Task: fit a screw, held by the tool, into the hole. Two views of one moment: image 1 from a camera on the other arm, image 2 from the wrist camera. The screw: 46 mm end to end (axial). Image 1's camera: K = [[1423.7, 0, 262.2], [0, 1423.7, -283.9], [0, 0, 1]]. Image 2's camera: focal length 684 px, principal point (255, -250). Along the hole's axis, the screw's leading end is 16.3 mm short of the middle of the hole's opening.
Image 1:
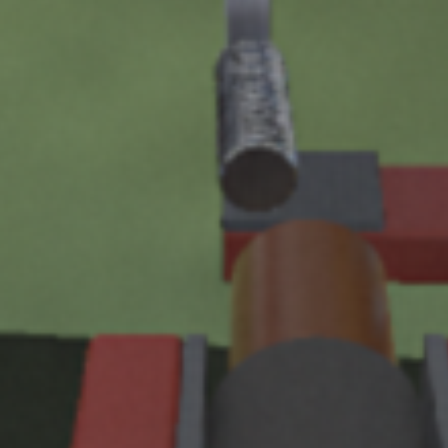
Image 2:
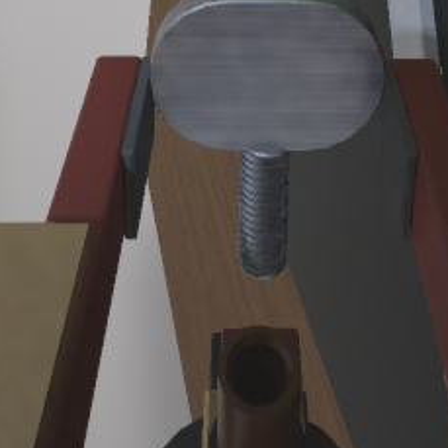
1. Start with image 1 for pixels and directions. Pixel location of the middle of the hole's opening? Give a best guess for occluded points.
(308, 286)
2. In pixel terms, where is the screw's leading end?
(258, 178)
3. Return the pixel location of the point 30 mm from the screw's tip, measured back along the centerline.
(247, 32)
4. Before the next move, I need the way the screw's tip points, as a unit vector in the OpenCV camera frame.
[0.04, 0.25, -0.97]
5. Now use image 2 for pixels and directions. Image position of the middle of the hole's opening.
(259, 368)
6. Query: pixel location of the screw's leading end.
(262, 258)
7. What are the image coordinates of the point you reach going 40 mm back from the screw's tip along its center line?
(268, 28)
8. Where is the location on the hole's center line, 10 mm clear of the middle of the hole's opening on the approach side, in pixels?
(261, 318)
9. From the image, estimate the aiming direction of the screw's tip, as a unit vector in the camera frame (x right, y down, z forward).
[-0.02, 0.98, 0.17]
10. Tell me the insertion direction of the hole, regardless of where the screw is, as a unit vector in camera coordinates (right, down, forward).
[-0.02, 0.98, 0.22]
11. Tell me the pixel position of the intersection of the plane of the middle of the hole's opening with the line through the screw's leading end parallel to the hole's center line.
(260, 339)
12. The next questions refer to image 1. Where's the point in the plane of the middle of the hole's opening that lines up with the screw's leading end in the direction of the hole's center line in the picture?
(257, 288)
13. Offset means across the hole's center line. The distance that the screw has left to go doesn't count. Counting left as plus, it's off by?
4 mm
